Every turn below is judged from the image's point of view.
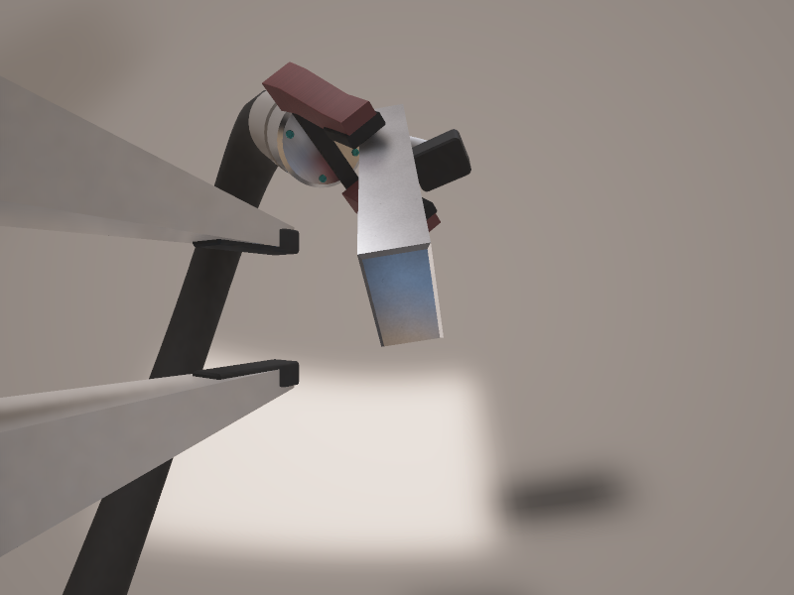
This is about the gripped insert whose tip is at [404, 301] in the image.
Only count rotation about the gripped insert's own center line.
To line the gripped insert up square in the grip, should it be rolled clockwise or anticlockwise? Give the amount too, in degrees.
anticlockwise, 20.7°
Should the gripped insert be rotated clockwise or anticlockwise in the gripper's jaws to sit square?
anticlockwise
